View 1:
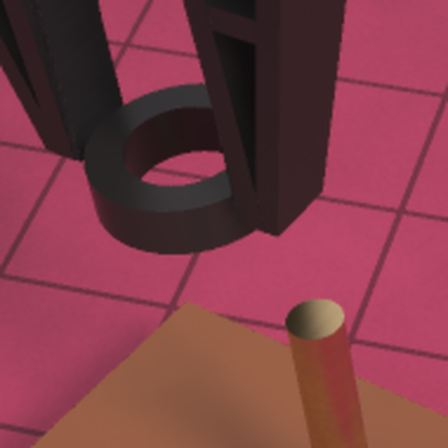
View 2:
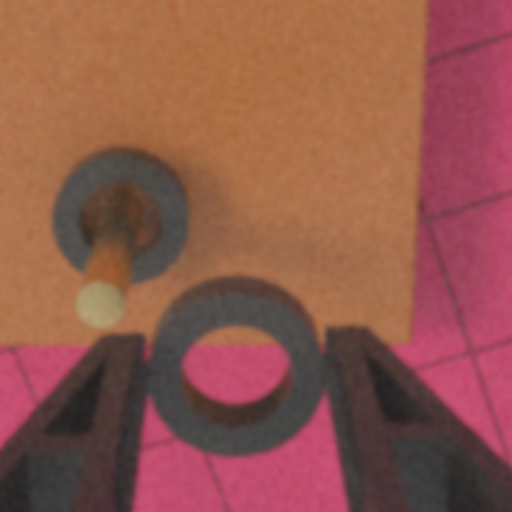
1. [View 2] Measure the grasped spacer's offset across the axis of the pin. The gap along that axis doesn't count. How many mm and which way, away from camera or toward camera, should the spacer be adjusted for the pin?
1 mm toward the camera.
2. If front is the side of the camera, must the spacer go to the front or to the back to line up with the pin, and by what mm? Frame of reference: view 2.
To the front, 1 mm.
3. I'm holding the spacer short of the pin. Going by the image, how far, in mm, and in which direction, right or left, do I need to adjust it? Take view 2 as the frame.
17 mm, left
